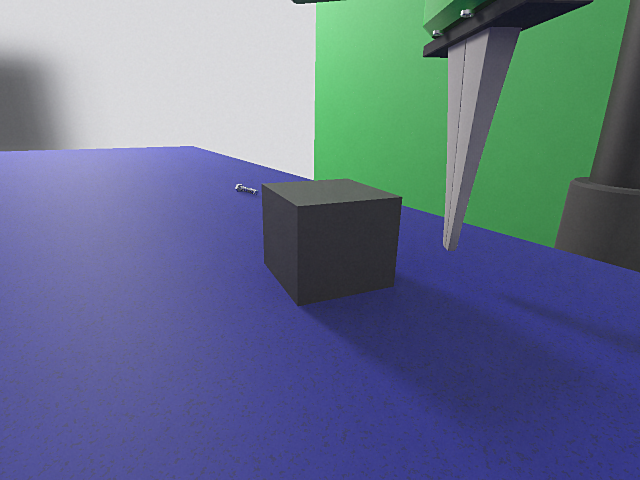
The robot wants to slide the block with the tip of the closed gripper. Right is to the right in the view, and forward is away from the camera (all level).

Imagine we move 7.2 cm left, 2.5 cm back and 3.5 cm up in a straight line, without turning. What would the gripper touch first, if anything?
The block
